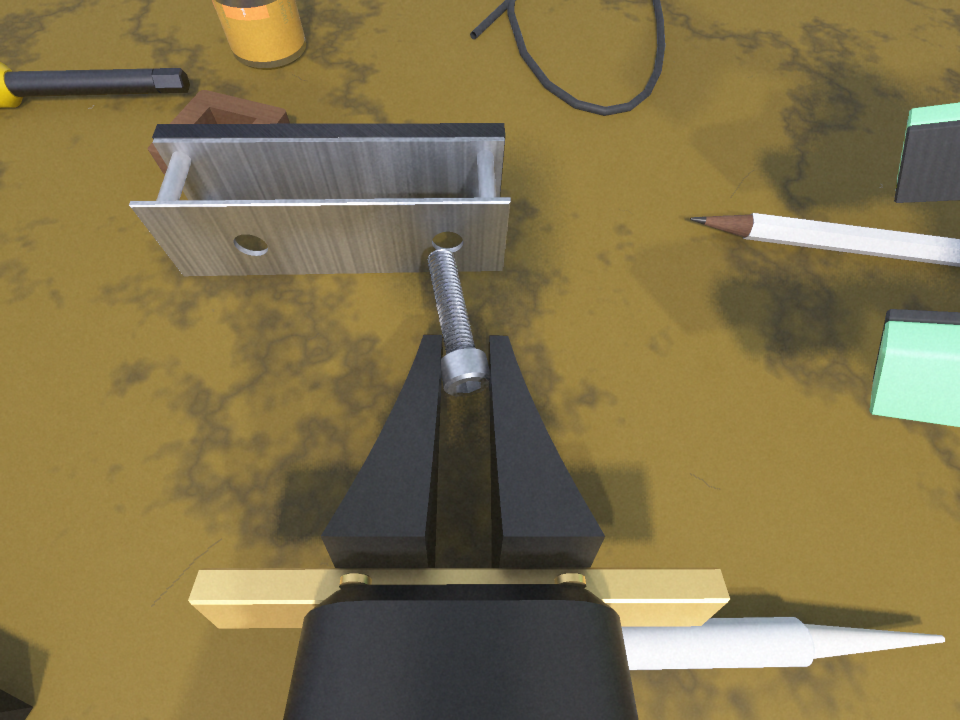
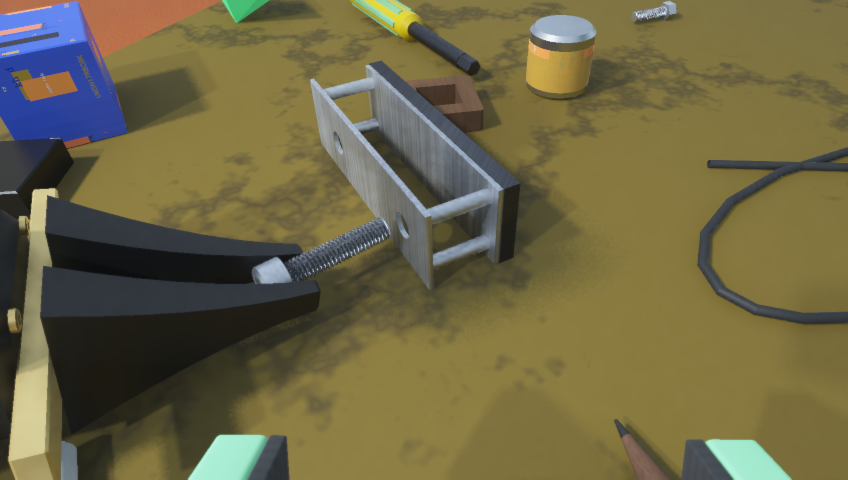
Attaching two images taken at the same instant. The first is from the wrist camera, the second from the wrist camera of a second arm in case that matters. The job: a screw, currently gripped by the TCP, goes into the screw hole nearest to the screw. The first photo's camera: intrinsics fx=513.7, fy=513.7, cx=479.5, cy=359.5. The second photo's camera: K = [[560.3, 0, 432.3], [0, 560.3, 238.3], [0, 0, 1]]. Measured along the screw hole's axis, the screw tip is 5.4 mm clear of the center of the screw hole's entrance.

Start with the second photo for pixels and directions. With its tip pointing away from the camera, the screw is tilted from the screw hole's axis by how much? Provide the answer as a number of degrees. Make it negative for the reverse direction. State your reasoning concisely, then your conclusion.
If it were straight, the screw would be seen about 74° from end-on
It's seen about 68° from end-on
Its tail end leans 74 - 68 = 6° closer to the camera, so its tip points farther from the camera
Final answer: +6

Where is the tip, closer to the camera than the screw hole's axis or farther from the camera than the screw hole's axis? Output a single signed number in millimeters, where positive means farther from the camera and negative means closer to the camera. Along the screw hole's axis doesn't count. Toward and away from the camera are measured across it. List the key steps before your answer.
The second photo: tip at (384, 227), screw hole at (402, 225)
The first photo: tip at (440, 257), screw hole at (447, 242)
Let g be the gap along the axis, d the offset away from the second photo's camera, and s the offset downward in the second photo
s ≈ -1.3 mm
In the second photo it looks 5.7 mm out along the axis: 0.95 g + 0.3 d = 5.7
In the first photo it looks -2.1 mm across the axis (right is positive): -0.73 d + 0.68 s = -2.1
Solving: g = 5.5 mm, d = 1.7 mm
Final answer: +1.7

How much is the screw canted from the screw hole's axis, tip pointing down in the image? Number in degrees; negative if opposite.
-6

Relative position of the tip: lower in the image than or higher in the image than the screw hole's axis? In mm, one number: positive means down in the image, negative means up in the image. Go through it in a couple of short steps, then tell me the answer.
Tip at (384, 227), screw hole at (402, 225)
Gap along the axis ≈ 5.4 mm
Pushed straight in, it lands at (399, 222)
Its miss has a component of 3.9 px up in the image
Scale that way ≈ 3.11 px/mm
Offset = 3.9 / 3.11 = 1.3 mm
Final answer: -1.3

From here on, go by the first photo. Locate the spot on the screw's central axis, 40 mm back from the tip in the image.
(466, 378)

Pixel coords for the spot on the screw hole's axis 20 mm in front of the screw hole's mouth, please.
(448, 298)

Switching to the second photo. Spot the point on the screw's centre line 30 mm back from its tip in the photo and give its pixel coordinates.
(299, 268)

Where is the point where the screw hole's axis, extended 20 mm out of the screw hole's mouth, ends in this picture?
(344, 246)

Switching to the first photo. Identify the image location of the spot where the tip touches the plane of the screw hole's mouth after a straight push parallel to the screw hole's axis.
(440, 243)
